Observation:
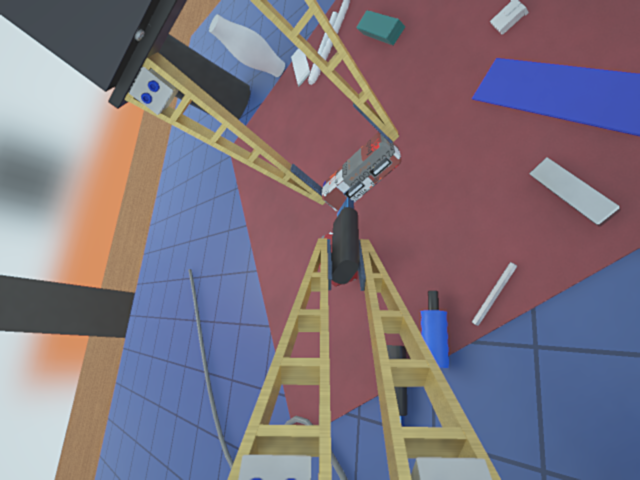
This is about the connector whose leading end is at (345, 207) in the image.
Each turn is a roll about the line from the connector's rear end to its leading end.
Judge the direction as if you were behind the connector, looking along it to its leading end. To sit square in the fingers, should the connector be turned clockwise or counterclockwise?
counterclockwise

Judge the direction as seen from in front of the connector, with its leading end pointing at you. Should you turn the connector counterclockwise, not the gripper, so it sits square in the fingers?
no

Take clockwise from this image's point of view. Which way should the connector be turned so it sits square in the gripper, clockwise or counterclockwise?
counterclockwise

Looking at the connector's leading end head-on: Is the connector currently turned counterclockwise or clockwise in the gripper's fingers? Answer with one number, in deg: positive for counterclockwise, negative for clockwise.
25

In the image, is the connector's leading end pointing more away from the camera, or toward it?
away
